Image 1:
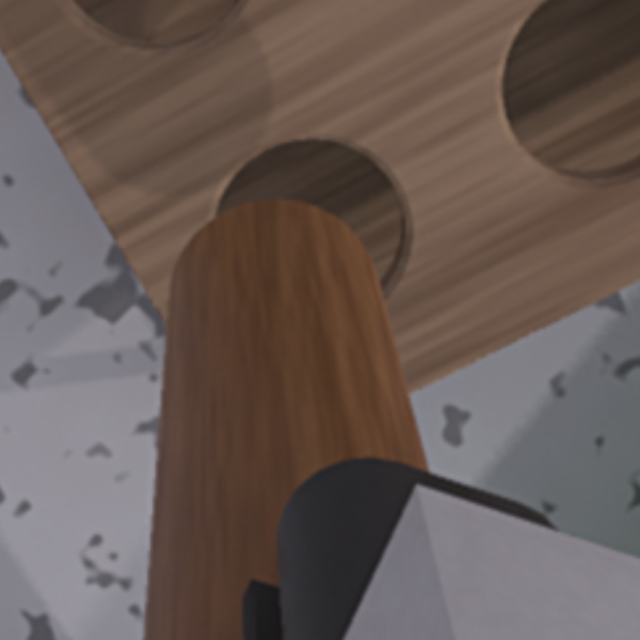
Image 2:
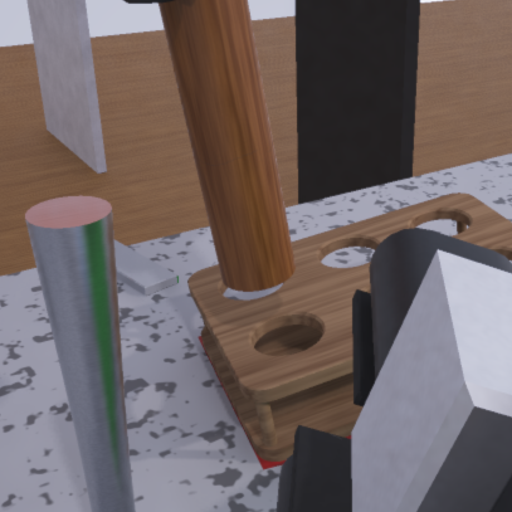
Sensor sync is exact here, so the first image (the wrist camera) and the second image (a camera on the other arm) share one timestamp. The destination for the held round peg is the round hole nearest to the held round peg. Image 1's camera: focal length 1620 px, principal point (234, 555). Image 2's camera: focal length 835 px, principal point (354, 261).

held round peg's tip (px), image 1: (274, 303)
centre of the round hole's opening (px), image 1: (309, 237)
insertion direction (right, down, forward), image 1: [-0.01, -0.48, 0.88]
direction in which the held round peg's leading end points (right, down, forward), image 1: [-0.01, -0.48, 0.88]
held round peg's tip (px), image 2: (258, 271)
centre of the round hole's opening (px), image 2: (286, 332)
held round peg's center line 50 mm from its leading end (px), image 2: (232, 144)
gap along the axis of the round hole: 27.3 mm
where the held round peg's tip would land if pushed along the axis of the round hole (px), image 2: (271, 333)
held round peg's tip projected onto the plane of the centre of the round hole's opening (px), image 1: (267, 237)
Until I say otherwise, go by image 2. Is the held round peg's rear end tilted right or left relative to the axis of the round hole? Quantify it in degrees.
0°
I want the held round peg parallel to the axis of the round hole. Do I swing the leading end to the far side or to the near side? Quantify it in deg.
0°
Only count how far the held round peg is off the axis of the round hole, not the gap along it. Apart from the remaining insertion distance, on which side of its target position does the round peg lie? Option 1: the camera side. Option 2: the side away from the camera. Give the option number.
2
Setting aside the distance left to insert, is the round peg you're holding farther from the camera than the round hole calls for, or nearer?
Farther
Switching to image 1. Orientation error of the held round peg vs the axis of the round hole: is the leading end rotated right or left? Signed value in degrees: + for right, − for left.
0
